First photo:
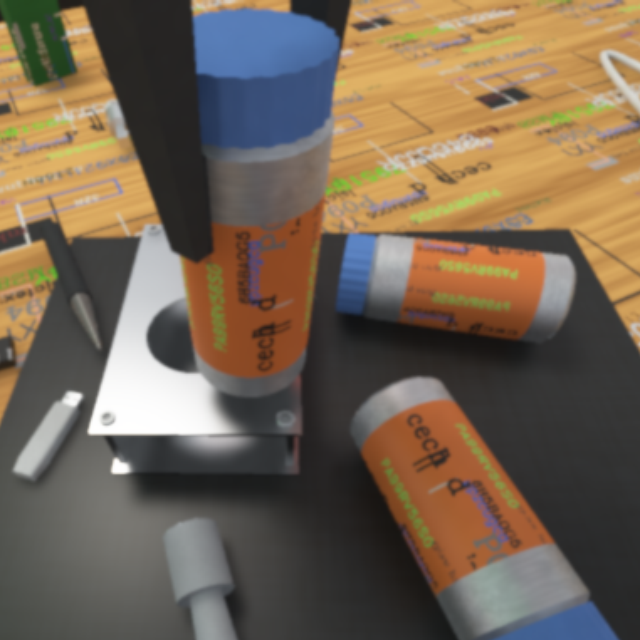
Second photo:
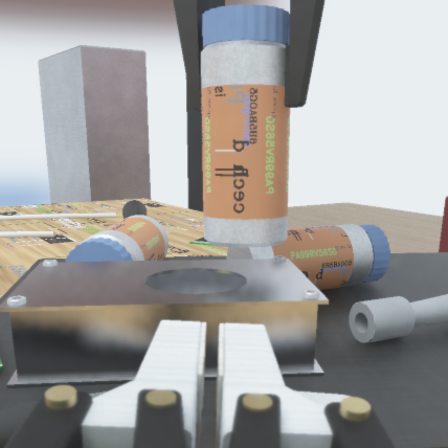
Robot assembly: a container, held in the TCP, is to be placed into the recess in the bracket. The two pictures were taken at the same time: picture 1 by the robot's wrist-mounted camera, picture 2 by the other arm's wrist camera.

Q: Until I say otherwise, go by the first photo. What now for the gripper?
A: Swing the container's top 2° left, pivoting on its leading end. Move the container 17.0 mm left and 26.8 mm away from the camera. Then slide it straight in.
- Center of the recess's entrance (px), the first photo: (200, 331)
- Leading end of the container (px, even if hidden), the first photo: (250, 357)
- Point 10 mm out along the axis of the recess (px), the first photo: (196, 313)
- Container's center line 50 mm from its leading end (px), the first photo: (248, 231)
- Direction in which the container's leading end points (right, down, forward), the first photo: [0.01, 0.59, 0.81]
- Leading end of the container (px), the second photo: (245, 241)
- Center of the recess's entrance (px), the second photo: (196, 279)
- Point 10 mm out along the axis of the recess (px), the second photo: (195, 256)
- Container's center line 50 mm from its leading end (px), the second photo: (245, 125)
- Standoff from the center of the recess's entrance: 11.9 mm
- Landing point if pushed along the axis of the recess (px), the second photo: (245, 267)
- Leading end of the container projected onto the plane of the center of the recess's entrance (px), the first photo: (251, 378)
